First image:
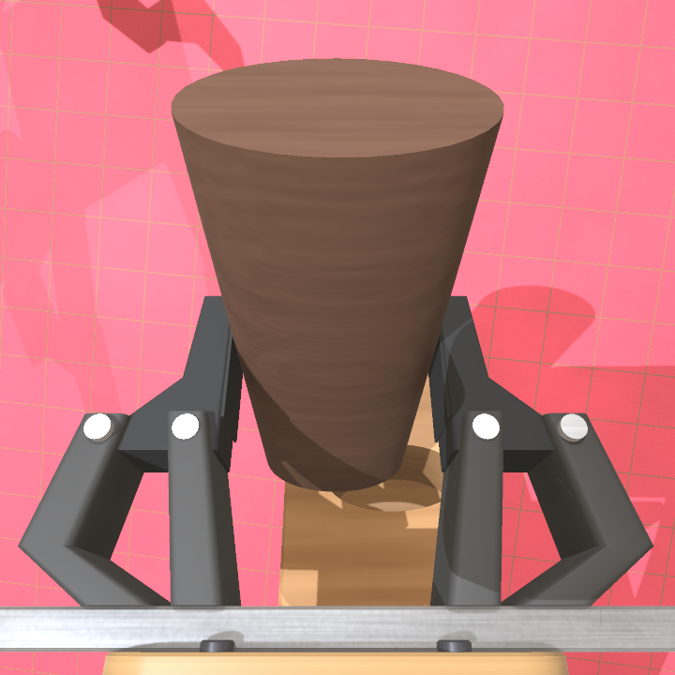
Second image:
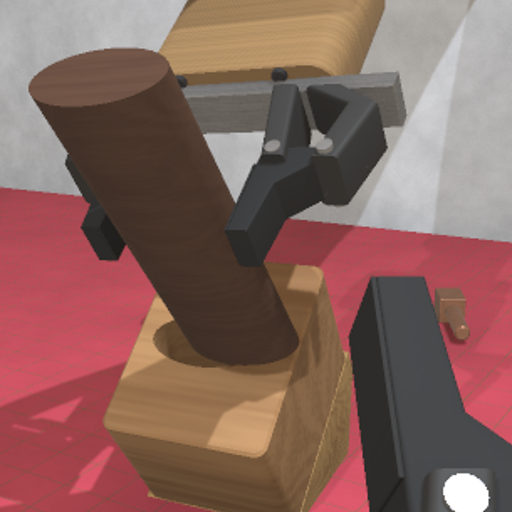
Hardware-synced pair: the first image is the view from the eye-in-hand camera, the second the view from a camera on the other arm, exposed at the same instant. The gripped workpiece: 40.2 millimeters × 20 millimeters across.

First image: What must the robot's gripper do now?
Tilt the gripped workpiece's rear end 5 deg left, pivoting on its leading end. Move the gripped workpiece 17.0 mm right and 4.2 mm toward the camera. Then slide it straight in.
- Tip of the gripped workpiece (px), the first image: x=334, y=458
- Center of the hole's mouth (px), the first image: x=393, y=476
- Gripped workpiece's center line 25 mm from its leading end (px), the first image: x=335, y=423
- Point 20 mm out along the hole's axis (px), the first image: x=393, y=452
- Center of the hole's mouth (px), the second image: x=205, y=341
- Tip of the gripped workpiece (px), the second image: x=242, y=340
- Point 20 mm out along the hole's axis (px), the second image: x=190, y=309
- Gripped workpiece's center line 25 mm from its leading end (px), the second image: x=218, y=296
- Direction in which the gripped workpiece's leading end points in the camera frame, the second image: [0.38, 0.54, 0.75]
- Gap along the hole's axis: 9.3 mm
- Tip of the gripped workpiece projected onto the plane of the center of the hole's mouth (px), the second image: x=248, y=354
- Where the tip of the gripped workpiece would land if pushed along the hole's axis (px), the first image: x=337, y=469
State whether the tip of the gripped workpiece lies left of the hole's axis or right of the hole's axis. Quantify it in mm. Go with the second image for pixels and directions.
12.0 mm right
